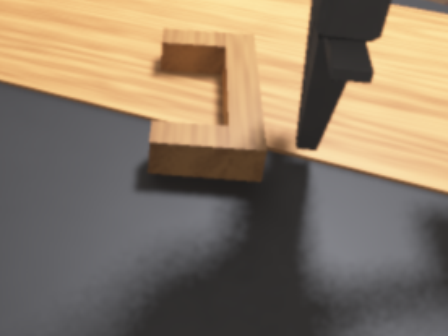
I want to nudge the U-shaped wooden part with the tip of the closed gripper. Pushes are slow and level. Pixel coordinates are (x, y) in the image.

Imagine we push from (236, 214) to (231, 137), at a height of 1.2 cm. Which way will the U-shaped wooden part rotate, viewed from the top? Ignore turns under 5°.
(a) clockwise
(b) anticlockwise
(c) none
c
